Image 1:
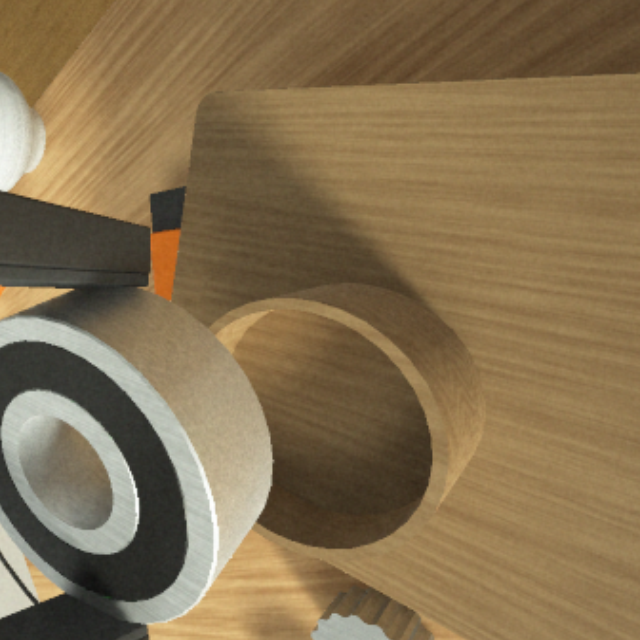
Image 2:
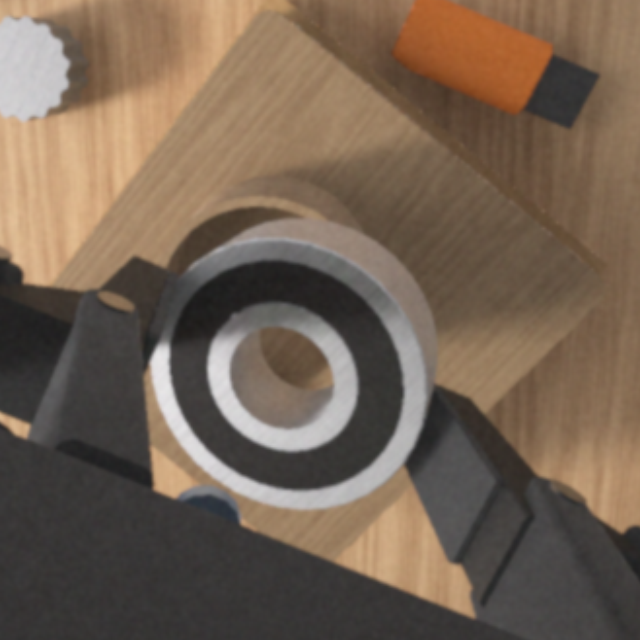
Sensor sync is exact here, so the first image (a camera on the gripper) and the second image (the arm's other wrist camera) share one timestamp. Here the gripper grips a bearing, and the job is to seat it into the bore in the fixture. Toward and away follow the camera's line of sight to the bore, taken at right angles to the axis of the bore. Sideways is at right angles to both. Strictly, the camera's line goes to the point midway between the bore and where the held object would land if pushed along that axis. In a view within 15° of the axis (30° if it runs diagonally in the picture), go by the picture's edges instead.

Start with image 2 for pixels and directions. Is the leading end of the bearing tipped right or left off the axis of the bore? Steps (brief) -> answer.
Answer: Leading end at (306,344)
10 mm back along its center line: (290,364)
If it were straight, that would be at (301,366)
The difference has a component of 11.1 px left
At about 6.26 px/mm, that's 11.1 / 6.26 = 1.8 mm
Its tail end leans asin(1.8 / 10) = 10° that way, so its leading end points right
=> Right
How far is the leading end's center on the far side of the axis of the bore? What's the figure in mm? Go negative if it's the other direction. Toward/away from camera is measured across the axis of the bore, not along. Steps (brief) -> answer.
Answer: Image 2: leading end at (306,344), bore at (259,306)
Image 1: leading end at (129,421), bore at (290,428)
Let g be the gap along the axis, d the offset away from image 2's camera, and s the offset to the right in image 2
s ≈ 10.6 mm
In image 2 it looks 2.9 mm out along the axis: 0.33 g + 0.94 d - 0.09 s = 2.9
In image 1 it looks 18.9 mm out along the axis: 0.51 g - 0.75 d - 0.42 s = 18.9
Solving: g = 34.2 mm, d = -7.9 mm
=> -7.9
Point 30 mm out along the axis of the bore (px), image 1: (201,484)
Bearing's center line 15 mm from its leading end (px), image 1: (66,469)
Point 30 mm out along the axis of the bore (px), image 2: (239,357)
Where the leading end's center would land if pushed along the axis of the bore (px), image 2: (316,287)
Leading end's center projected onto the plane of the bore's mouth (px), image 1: (239,375)
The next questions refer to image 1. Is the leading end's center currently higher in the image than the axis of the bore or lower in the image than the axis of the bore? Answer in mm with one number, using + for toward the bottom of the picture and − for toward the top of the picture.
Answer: -12.9
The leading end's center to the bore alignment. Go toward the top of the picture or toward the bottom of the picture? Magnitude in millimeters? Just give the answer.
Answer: Down, 12.9 mm
